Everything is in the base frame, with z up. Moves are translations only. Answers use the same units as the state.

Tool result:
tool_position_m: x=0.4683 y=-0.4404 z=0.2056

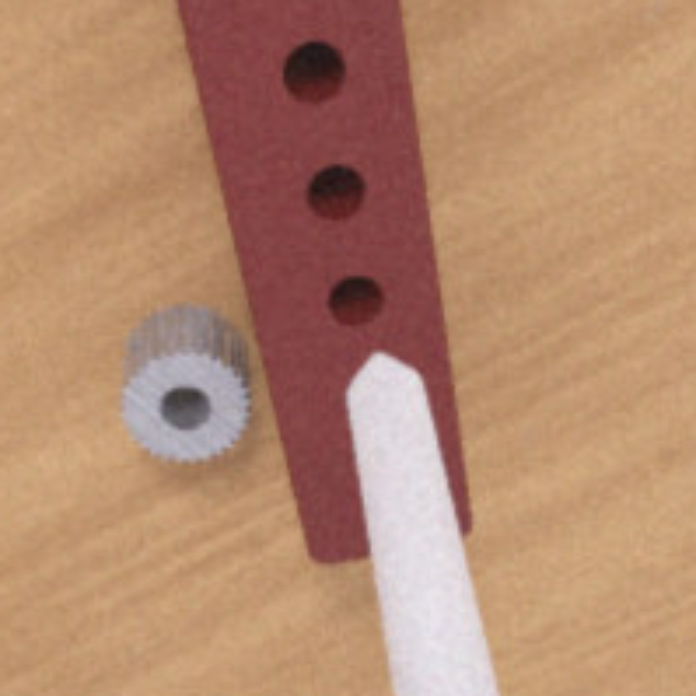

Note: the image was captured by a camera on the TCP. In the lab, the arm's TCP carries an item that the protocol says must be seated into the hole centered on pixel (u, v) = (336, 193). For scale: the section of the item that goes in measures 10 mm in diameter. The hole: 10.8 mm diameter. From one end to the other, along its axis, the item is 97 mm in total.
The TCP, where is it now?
x=0.4683 y=-0.4404 z=0.2056
